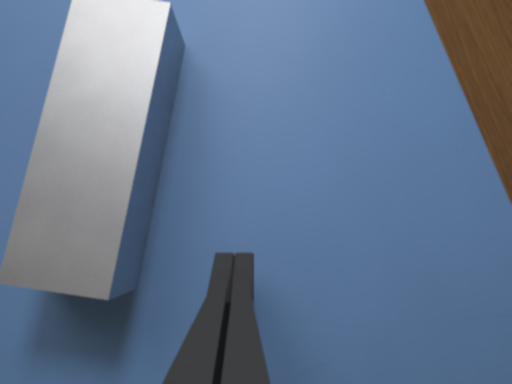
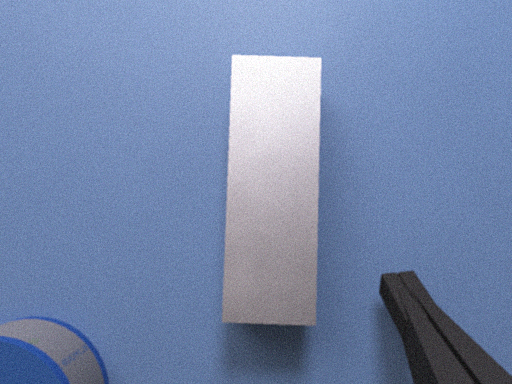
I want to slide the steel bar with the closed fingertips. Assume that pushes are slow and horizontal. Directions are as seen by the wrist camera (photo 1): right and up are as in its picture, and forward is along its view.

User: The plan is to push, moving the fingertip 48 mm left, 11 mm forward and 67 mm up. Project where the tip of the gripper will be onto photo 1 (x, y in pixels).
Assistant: (137, 122)

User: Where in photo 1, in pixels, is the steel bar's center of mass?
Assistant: (107, 143)

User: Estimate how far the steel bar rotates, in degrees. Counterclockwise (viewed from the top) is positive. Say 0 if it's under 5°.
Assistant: 8

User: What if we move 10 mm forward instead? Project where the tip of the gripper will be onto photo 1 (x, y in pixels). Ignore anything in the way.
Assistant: (236, 260)
